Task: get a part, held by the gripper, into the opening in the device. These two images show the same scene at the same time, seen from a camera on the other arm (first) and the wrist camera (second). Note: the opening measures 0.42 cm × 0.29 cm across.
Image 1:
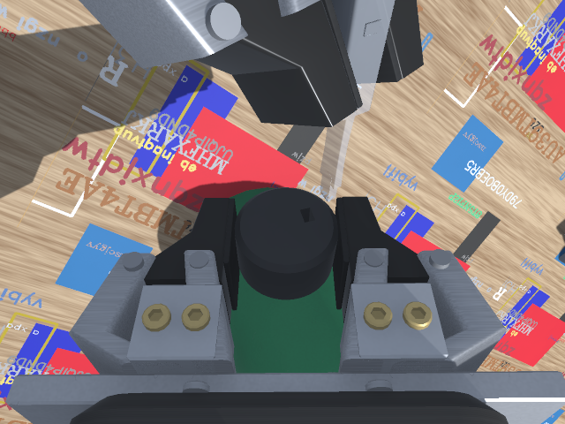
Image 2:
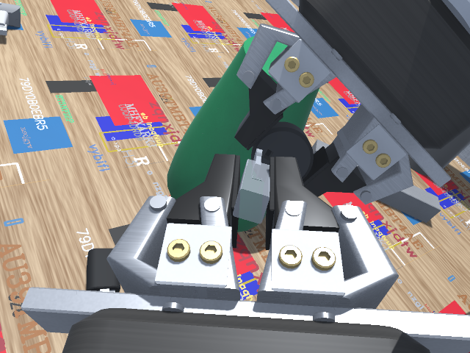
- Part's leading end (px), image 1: (327, 196)
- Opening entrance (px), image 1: (307, 214)
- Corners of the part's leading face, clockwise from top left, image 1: (321, 194), (327, 191), (332, 199), (327, 201)
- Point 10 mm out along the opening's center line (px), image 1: (309, 190)
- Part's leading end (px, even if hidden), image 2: (258, 152)
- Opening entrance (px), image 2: (268, 154)
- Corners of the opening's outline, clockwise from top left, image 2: (267, 149), (273, 152), (268, 160), (263, 157)
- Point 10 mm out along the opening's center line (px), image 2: (268, 160)
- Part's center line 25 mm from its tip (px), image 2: (256, 169)
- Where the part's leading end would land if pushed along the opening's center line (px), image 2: (258, 149)
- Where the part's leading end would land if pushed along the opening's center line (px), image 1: (325, 210)

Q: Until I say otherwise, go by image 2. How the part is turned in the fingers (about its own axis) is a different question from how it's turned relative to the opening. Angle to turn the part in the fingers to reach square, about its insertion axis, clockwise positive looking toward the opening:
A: -14°

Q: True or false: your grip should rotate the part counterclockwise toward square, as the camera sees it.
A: True

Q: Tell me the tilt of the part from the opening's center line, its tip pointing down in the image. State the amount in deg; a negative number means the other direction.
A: 0

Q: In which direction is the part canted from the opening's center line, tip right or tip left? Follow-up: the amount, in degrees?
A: 1° right

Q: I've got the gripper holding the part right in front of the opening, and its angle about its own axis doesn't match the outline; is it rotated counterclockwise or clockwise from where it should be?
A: It's rotated 12° counterclockwise from where it should be.

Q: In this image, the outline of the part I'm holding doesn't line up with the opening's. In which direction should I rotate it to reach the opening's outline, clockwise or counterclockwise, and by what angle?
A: Clockwise, 12°.

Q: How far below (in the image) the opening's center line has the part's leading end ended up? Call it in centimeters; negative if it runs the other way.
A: -0.2

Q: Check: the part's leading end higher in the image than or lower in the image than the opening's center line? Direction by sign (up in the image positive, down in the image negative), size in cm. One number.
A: 0.2
